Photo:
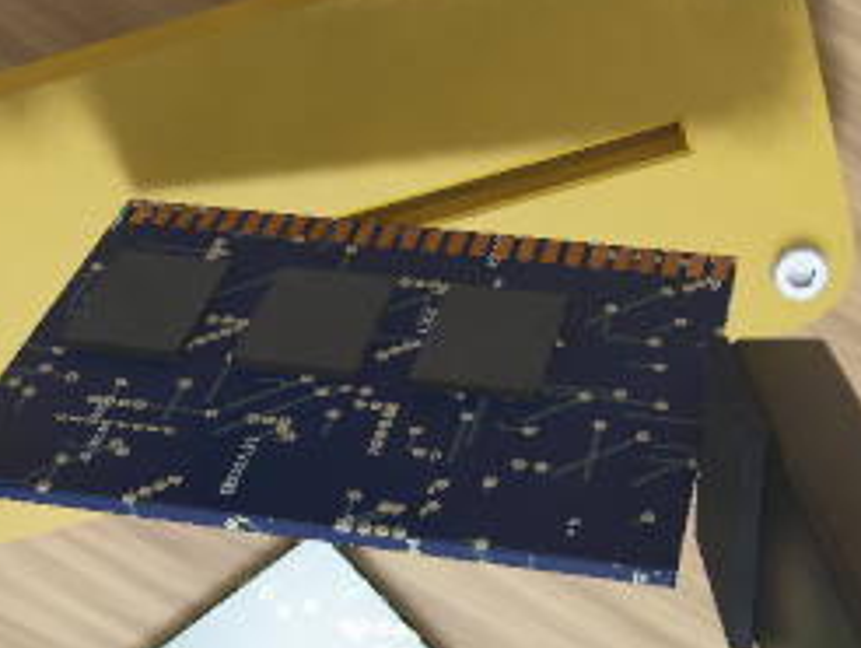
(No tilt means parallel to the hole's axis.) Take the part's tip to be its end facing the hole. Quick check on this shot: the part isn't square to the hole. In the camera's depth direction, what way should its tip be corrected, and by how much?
Away from the camera, 16°
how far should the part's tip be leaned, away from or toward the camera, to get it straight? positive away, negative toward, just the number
+16°
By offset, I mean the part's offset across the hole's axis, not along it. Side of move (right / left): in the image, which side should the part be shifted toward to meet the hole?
Left
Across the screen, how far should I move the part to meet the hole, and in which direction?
3 mm to the left
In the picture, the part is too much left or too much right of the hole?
Too much right
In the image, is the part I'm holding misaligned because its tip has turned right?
Yes
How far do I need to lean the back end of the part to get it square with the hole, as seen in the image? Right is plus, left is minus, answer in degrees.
13°
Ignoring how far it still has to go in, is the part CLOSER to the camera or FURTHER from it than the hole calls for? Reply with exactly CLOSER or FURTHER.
CLOSER
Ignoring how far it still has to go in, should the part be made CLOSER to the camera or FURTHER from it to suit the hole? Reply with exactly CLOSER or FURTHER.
FURTHER
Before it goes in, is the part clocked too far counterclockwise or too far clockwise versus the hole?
clockwise
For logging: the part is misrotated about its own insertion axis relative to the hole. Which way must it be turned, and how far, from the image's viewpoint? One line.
counterclockwise 16 degrees
